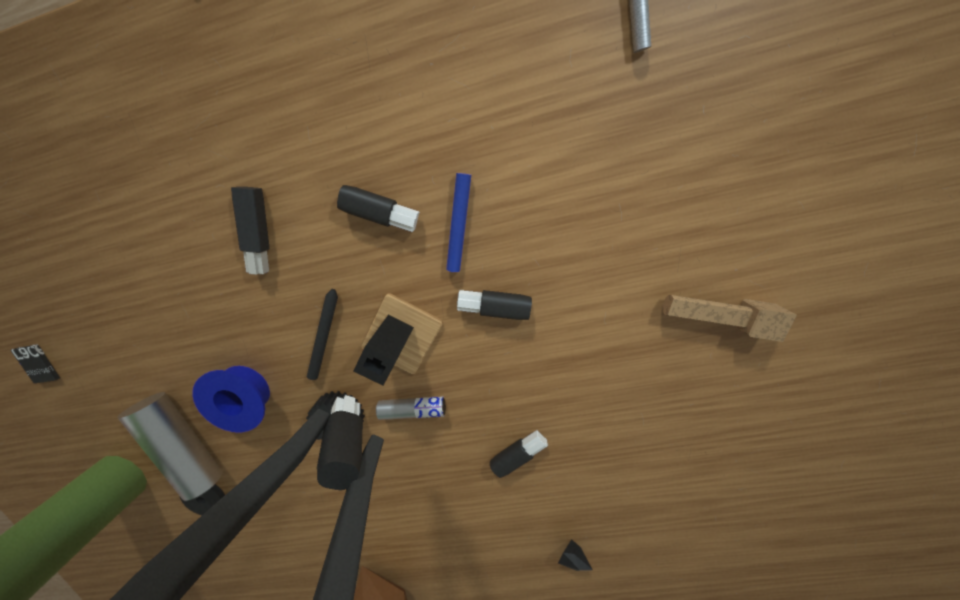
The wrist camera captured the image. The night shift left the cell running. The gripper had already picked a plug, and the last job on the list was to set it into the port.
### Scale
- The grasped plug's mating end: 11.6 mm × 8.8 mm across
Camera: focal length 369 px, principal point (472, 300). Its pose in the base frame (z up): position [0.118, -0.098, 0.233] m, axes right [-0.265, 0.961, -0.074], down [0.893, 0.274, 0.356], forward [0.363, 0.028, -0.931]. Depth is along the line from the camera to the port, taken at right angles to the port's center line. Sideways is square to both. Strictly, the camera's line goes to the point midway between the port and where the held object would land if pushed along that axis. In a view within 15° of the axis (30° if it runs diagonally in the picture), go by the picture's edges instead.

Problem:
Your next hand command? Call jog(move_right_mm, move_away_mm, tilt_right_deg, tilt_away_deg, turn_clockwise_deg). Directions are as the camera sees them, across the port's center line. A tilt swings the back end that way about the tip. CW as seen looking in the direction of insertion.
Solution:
jog(1.9, -4.9, -15, 12, 0)

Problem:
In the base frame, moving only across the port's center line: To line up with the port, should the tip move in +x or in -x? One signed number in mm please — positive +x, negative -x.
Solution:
-4.2

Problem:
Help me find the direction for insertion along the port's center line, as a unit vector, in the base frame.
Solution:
[0.00, 0.00, -1.00]

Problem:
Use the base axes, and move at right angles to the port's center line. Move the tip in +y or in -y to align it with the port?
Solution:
+y

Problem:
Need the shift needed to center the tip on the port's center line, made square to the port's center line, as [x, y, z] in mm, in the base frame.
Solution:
[-4.2, 3.2, 0.0]

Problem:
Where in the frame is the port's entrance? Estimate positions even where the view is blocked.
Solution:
(374, 366)

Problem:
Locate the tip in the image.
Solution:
(346, 405)

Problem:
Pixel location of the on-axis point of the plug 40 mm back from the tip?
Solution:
(339, 462)

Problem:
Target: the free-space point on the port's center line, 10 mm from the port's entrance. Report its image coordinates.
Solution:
(368, 376)

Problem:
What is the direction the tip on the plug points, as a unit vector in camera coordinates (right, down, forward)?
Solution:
[-0.25, -0.32, 0.91]

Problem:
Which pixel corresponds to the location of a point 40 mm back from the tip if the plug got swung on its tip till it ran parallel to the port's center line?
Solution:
(307, 467)

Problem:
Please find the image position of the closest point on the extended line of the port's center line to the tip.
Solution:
(353, 400)

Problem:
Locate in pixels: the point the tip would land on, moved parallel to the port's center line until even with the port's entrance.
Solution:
(367, 371)
